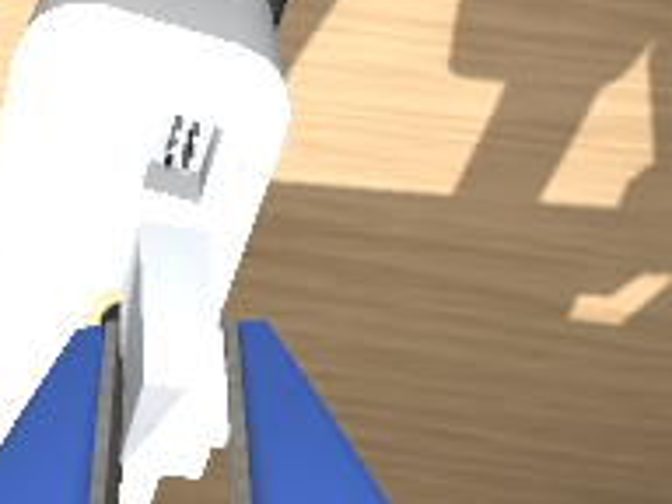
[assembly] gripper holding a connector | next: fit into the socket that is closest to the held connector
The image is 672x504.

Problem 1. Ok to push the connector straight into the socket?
Not yet. Tilt the connector's tail end 4° left and 12° to the near side, pivoting on its tip. Turn it 3° clockwise, as seen from its tail end. Shift the connector 1.4 mm right and 1.3 mm to the near side. Then slide it straight in.
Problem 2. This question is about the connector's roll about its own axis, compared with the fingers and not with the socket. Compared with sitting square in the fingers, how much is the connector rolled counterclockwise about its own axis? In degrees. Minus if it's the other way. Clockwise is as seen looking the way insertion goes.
-16
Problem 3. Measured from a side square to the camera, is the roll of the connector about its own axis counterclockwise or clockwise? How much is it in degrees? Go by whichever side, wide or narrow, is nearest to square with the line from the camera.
Clockwise, 15°
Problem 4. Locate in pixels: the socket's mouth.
(181, 158)
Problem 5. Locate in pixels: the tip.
(163, 260)
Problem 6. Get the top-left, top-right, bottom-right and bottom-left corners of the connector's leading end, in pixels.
(139, 217), (208, 228), (185, 299), (120, 290)
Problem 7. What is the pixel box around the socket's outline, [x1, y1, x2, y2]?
[140, 111, 224, 204]
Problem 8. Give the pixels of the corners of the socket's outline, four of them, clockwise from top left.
(163, 111), (224, 128), (199, 204), (140, 188)
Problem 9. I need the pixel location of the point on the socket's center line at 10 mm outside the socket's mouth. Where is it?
(180, 197)
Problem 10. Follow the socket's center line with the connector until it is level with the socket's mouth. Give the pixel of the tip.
(168, 169)
